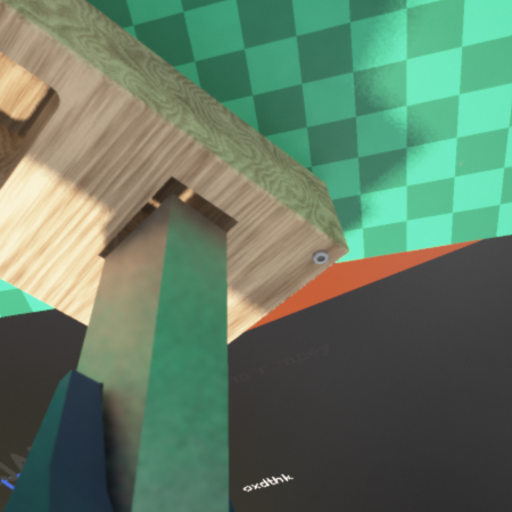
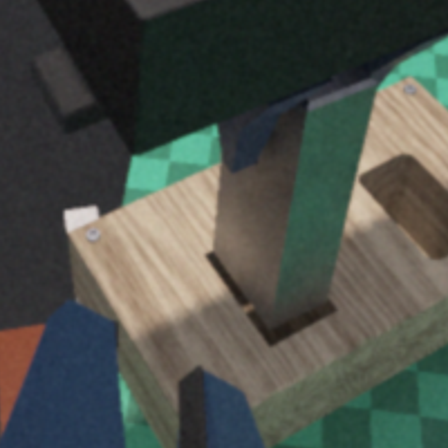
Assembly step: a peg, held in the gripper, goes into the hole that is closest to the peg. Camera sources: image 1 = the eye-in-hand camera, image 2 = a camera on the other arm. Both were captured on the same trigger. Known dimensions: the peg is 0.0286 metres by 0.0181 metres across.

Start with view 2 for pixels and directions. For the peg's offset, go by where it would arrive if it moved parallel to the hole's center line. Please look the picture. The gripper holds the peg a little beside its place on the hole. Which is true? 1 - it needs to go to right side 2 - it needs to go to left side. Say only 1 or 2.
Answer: 1
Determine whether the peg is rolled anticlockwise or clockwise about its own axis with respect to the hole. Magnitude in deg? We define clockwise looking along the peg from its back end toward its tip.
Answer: 1° clockwise
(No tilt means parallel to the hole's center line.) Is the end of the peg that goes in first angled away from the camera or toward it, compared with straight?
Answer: toward
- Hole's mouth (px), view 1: (165, 239)
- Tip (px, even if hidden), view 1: (164, 243)
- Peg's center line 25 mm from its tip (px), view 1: (155, 310)
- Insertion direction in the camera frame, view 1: [0.07, -0.61, 0.79]
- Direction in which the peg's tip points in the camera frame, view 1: [0.12, -0.61, 0.78]
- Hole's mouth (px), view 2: (269, 281)
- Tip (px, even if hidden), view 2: (267, 277)
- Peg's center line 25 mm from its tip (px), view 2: (277, 219)
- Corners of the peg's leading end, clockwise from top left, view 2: (217, 253), (265, 232), (319, 303), (270, 327)
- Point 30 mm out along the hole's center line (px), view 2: (279, 215)
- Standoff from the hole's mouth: 1 mm
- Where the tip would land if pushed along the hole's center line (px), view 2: (267, 279)
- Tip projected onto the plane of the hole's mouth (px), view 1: (164, 241)
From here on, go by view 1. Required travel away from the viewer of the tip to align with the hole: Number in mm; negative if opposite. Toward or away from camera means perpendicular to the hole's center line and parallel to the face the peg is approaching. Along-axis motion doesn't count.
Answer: -1
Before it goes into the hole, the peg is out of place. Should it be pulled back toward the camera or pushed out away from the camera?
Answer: Pulled back
